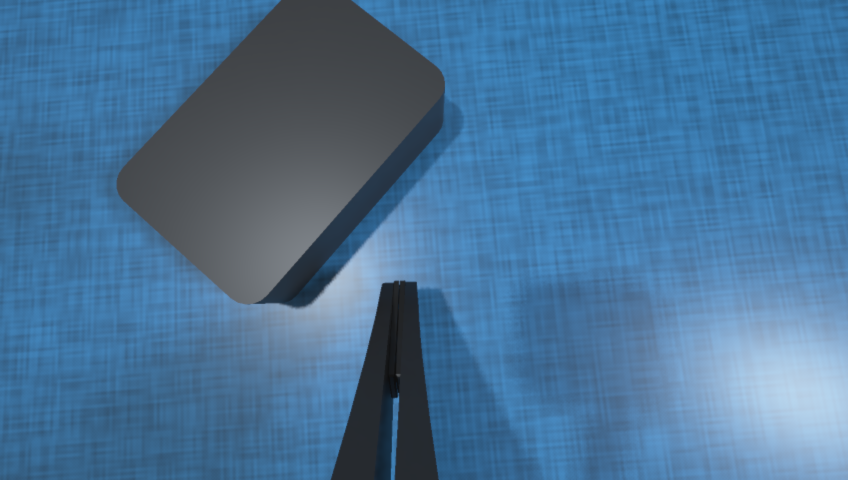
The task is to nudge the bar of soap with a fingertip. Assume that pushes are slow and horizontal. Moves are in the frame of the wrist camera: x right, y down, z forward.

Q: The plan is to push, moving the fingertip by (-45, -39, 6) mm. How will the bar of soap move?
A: It slides, and turns clockwise by about 25° (seen from above).

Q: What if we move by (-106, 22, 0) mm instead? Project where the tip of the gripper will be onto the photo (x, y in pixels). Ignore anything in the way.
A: (49, 363)

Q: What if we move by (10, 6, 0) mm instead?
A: (433, 311)

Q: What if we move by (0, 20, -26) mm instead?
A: (395, 384)
